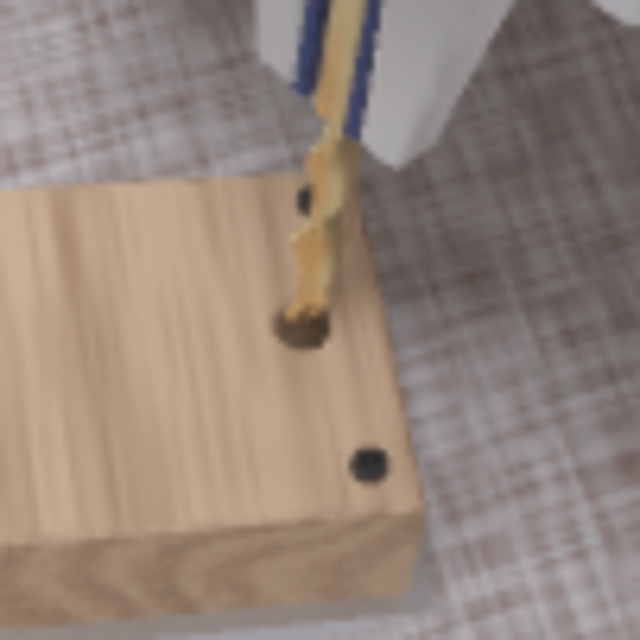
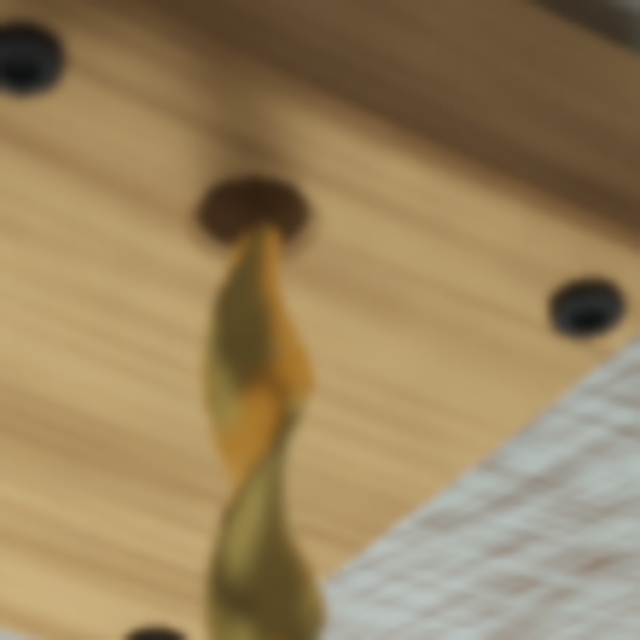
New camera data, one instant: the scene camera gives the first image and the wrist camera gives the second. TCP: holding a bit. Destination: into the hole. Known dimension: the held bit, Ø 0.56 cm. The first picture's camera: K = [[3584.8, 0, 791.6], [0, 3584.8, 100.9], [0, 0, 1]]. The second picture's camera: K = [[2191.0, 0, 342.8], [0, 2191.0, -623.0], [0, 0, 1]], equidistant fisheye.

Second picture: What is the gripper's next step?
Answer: It's lined up and straight, so guide it straight in.
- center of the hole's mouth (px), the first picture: (302, 324)
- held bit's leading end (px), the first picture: (306, 308)
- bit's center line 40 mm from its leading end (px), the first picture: (348, 67)
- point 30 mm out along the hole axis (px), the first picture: (333, 149)
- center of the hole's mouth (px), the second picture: (253, 221)
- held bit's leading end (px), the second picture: (254, 257)
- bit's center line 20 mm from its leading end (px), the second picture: (264, 574)
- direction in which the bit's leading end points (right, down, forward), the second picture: [-0.05, -0.45, 0.89]
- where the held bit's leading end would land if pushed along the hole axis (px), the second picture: (253, 219)
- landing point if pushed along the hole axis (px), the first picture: (304, 323)
